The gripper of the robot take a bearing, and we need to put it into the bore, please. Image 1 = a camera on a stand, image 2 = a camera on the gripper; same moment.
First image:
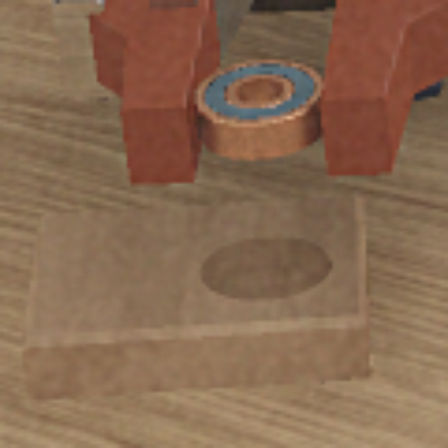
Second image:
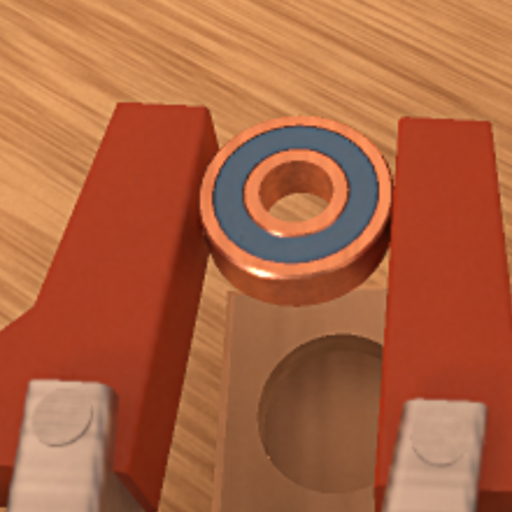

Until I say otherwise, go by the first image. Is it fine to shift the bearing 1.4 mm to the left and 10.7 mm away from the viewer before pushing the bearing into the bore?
Not yet. Swing the bearing's top 2° away from the viewer, pivoting on its bottom. Then make that move, and guide it straight in.
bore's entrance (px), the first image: x=266, y=267
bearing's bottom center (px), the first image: x=263, y=126
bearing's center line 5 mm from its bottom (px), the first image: x=259, y=96
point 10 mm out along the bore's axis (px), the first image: x=261, y=211
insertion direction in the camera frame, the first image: [0.04, 0.89, 0.45]
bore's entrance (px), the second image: x=338, y=410
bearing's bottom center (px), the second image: x=300, y=222
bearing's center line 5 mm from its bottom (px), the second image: x=297, y=196
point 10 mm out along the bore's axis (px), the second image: x=332, y=383
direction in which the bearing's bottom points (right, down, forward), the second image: [-0.03, 0.58, 0.81]
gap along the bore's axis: 29.8 mm
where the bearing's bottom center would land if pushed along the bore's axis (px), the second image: x=324, y=331
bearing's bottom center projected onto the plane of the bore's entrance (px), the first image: x=277, y=301
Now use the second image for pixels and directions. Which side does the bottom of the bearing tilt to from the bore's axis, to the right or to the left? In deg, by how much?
left, 2°
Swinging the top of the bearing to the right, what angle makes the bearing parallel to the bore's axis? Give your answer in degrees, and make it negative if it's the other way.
-2
